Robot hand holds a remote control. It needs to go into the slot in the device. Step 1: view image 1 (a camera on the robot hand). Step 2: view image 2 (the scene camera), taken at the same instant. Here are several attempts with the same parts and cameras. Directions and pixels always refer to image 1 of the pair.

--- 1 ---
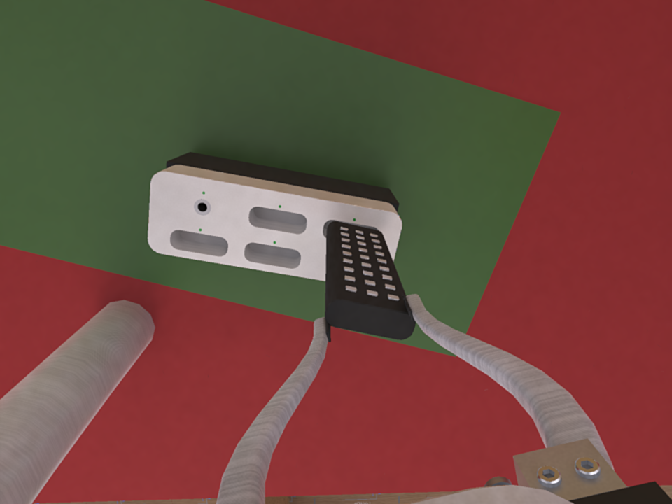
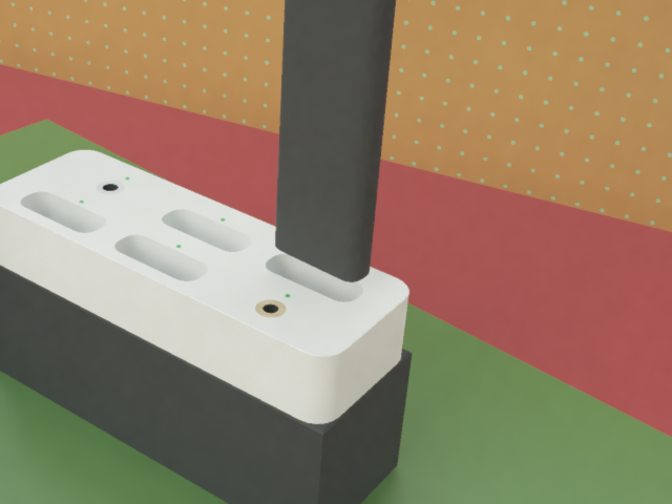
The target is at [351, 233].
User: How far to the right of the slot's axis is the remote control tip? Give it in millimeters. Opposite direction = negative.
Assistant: +2.3

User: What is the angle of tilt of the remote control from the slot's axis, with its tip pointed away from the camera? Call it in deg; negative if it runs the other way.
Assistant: -1

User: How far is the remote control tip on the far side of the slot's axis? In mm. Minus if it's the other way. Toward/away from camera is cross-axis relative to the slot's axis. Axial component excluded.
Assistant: -1.0
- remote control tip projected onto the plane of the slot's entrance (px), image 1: [354, 231]

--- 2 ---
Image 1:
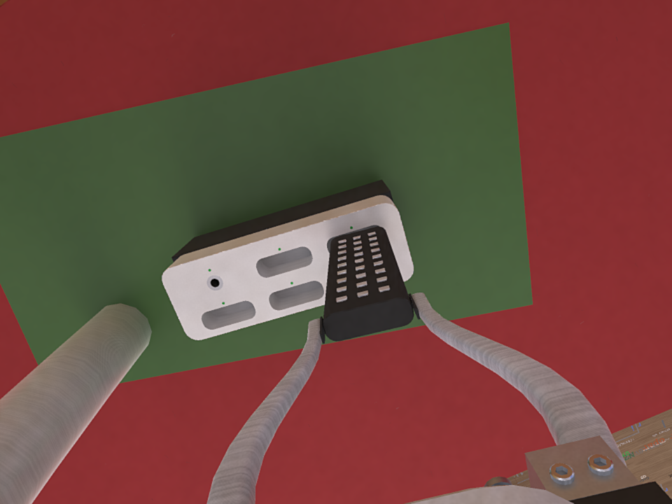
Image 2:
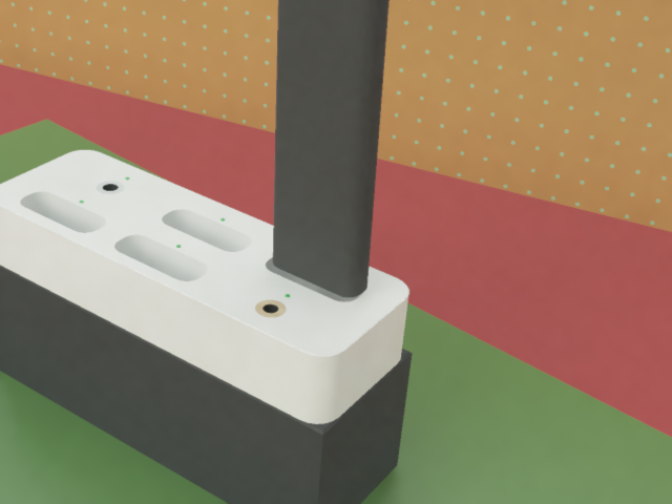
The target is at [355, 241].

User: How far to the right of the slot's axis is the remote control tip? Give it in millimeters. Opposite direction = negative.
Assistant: +2.4

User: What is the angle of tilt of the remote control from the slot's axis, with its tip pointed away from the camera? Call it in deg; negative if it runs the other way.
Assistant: 0

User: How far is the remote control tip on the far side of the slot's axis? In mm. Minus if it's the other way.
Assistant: -0.3
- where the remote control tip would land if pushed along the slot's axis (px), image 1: [358, 240]

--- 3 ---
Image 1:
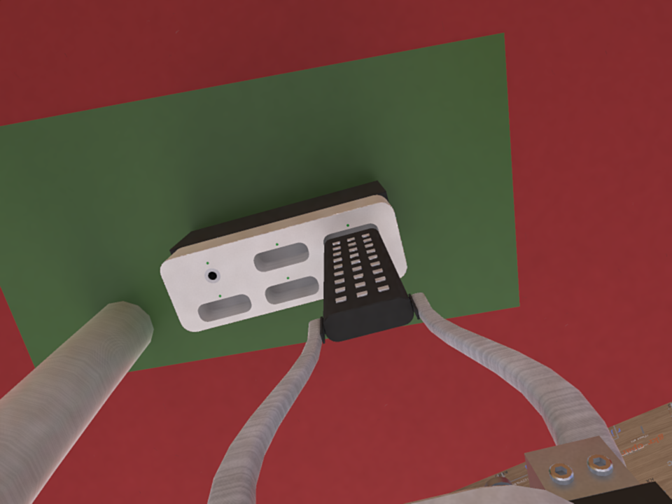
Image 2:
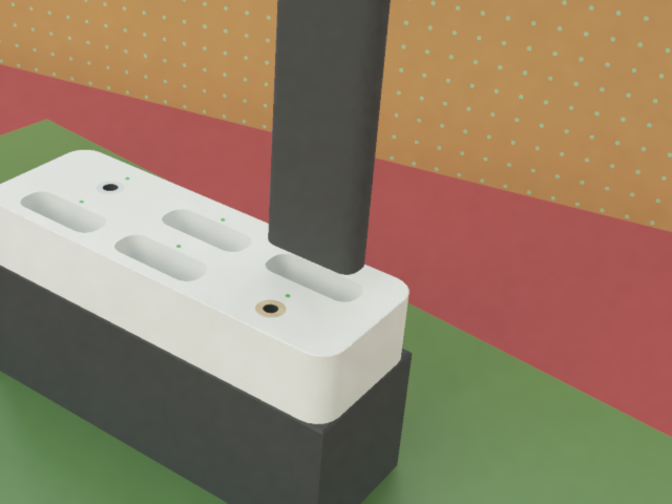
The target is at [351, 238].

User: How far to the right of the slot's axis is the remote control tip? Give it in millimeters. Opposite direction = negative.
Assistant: 0.0

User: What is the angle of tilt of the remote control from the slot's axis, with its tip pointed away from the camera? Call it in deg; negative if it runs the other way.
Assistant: 0

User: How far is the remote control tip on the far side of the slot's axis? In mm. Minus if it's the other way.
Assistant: 0.0
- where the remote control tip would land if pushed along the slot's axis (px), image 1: [351, 238]

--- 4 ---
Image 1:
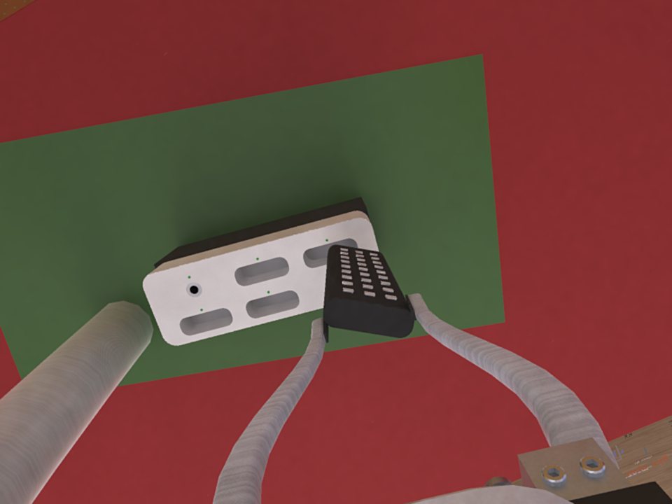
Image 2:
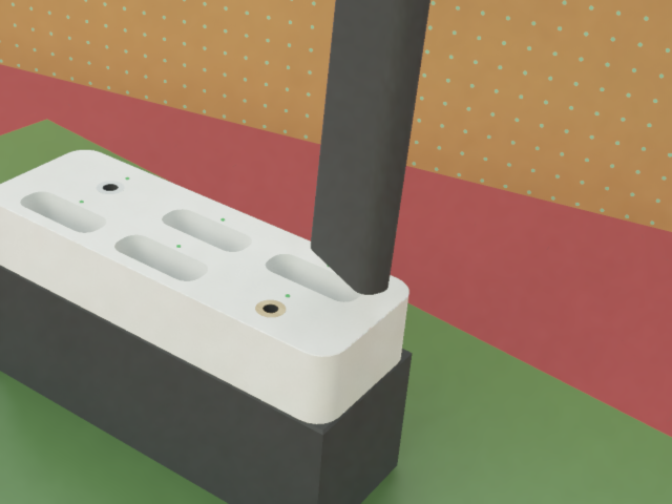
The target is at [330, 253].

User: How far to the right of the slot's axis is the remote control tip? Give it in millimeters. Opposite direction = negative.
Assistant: +18.0

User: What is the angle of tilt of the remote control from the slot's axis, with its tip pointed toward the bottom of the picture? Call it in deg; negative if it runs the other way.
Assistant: +3

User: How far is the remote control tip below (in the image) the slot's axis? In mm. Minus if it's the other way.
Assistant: -0.6
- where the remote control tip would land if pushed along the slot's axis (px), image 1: [354, 252]
